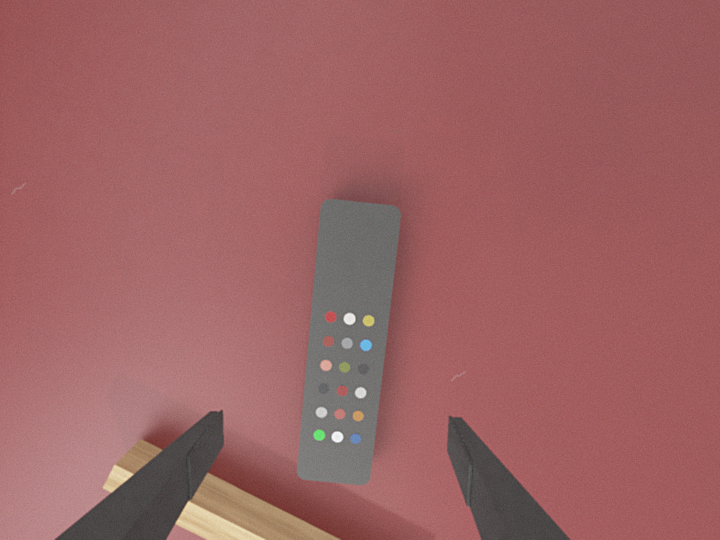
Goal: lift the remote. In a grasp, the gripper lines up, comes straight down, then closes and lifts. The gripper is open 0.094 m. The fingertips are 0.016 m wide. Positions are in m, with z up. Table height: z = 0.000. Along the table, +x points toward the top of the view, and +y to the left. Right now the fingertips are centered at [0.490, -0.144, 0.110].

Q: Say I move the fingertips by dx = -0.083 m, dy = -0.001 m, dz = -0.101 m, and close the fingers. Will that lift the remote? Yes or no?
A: Yes
